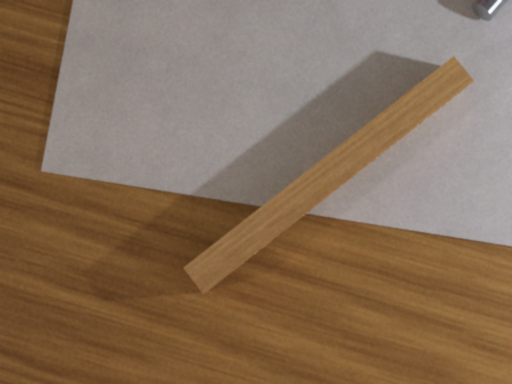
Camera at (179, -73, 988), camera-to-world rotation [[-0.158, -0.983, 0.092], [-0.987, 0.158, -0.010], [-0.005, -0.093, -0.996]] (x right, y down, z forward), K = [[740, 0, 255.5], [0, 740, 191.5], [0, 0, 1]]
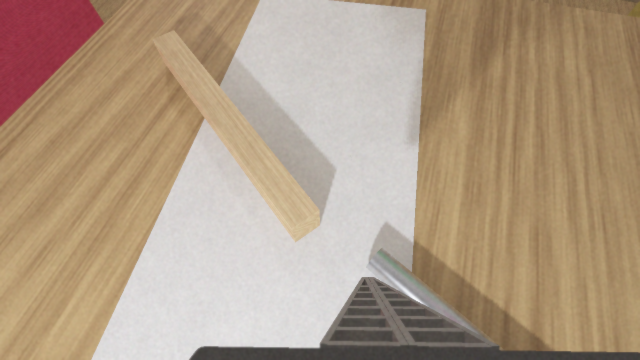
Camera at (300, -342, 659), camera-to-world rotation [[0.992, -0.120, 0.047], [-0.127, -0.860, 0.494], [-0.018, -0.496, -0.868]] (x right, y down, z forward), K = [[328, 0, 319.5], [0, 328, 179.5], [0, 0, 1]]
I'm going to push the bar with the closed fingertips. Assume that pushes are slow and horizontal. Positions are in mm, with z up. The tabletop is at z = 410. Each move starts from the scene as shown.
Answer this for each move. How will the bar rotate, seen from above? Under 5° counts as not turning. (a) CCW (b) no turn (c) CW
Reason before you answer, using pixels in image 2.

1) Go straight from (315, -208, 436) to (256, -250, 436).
Center of mass: (226, 121)
Path: (323, 171) to (249, 230)
Looking along the push, its line passes 106 mm left of the center of mass.
Pushing on the left turns it clockwise.
Answer: c

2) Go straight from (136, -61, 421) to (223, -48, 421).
Center of mass: (226, 121)
Path: (131, 78) to (216, 61)
Looking along the push, its line passes 88 mm left of the center of mass.
Pushing on the left turns it clockwise.
Answer: c
